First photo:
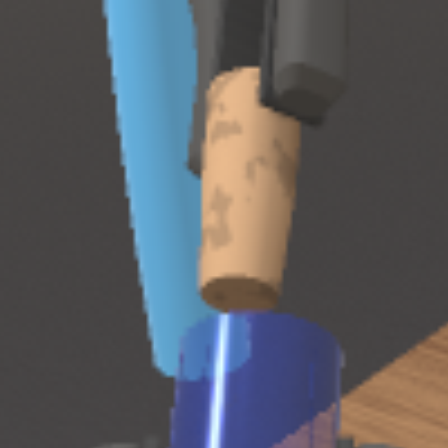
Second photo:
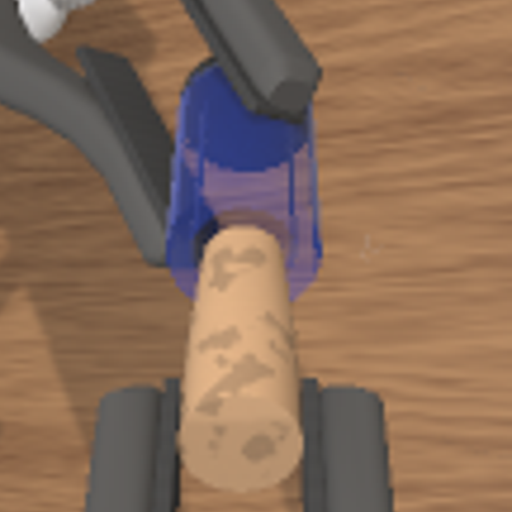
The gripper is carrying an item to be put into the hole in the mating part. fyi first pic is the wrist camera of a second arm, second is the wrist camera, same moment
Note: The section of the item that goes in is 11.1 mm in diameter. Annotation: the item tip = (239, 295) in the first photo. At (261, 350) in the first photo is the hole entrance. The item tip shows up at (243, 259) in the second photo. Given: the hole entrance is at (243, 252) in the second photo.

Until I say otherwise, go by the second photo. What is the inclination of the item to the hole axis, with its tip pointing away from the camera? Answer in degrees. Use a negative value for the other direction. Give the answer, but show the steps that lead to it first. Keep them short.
If it were straight, the item would be seen about 37° from end-on
It's seen about 37° from end-on
Its back end leans 37 - 37 = 0°
Answer: 0
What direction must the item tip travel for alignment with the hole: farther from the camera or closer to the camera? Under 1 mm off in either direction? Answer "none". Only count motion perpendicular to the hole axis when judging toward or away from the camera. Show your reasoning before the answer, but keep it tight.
The second photo: tip at (243, 259), hole at (243, 252)
The first photo: tip at (239, 295), hole at (261, 350)
Let g be the gap along the axis, d the offset away from the second photo's camera, and s the offset to the right in the second photo
s ≈ 0.0 mm
In the second photo it looks 0.8 mm out along the axis: 0.59 g + 0.81 d = 0.8
In the first photo it looks 5.9 mm out along the axis: 0.89 g - 0.22 d - 0.41 s = 5.9
Solving: g = 5.8 mm, d = -3.3 mm
Answer: farther
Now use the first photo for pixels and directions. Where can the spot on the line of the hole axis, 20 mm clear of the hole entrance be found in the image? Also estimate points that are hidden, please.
(272, 200)
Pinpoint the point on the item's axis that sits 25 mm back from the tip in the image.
(254, 118)
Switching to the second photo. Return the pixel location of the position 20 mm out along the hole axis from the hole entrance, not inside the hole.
(241, 370)
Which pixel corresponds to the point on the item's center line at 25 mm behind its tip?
(240, 419)
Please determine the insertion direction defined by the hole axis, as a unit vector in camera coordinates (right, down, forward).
[-0.01, -0.45, 0.90]
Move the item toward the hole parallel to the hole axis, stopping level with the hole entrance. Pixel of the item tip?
(244, 228)
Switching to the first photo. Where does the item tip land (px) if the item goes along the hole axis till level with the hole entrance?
(235, 342)
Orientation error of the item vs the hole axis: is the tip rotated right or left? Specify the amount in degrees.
0°
